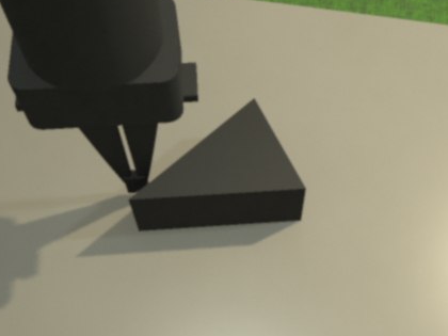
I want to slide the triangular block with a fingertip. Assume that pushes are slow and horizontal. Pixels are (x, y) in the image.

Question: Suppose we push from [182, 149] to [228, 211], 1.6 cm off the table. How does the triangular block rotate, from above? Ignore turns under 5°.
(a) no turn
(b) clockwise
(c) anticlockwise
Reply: c
